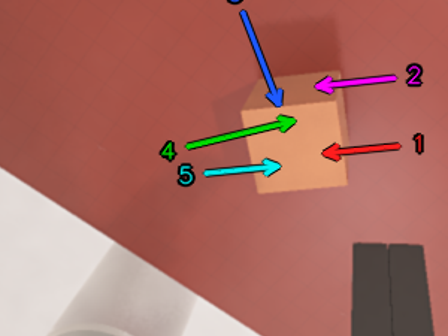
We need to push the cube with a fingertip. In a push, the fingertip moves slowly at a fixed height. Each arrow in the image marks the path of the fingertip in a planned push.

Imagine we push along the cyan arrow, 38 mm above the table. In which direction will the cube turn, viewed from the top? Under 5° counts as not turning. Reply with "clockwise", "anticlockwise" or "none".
anticlockwise

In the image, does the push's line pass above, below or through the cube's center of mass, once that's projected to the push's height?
Below it

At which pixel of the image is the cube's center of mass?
(300, 129)

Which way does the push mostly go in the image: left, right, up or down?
right
